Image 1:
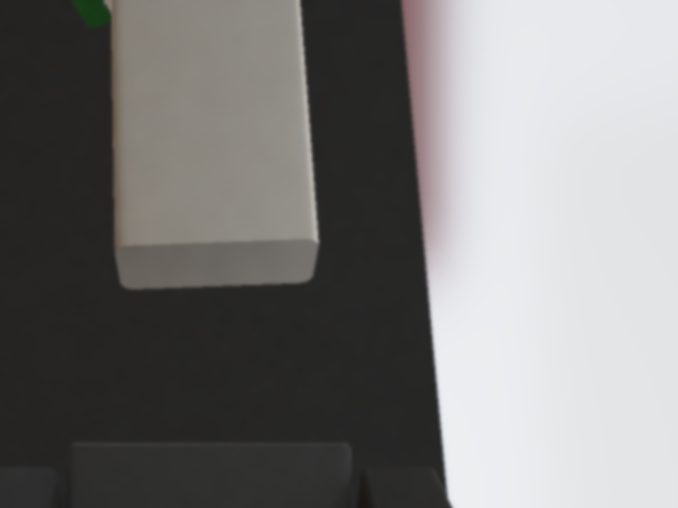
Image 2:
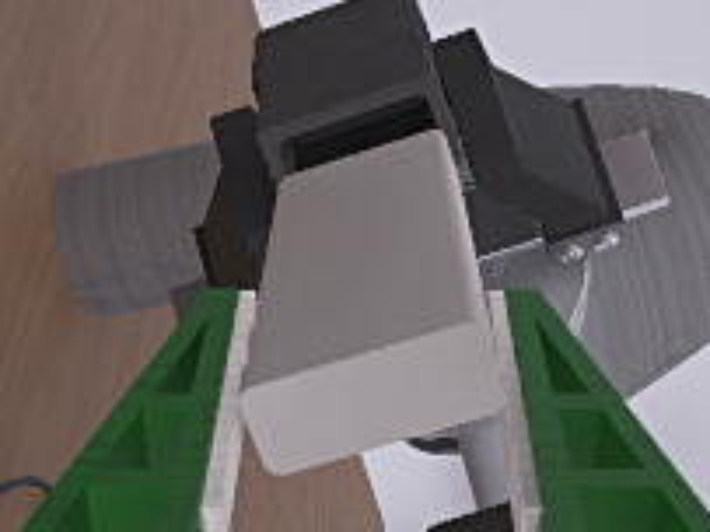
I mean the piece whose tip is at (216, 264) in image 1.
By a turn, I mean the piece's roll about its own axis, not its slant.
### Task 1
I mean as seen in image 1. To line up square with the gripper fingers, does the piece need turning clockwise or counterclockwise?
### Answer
counterclockwise

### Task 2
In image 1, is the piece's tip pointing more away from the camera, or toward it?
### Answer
toward

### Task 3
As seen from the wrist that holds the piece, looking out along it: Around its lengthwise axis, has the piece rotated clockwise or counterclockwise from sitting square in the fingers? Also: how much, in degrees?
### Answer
18 degrees counterclockwise
